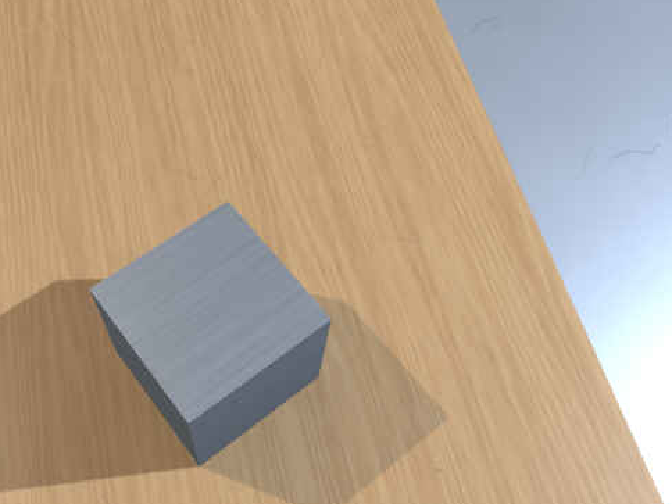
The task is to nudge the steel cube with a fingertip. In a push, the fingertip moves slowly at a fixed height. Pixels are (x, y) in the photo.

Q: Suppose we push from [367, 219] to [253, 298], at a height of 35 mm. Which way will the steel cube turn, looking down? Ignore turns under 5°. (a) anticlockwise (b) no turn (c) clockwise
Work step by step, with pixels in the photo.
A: In the photo, it goes mostly left.
The center of mass is at [213, 336]. Projected to the push's height, it's at [212, 327].
The push's line passes through the center of mass.
Pushing left, through the center of mass, slides it with almost no turn.
Answer: b
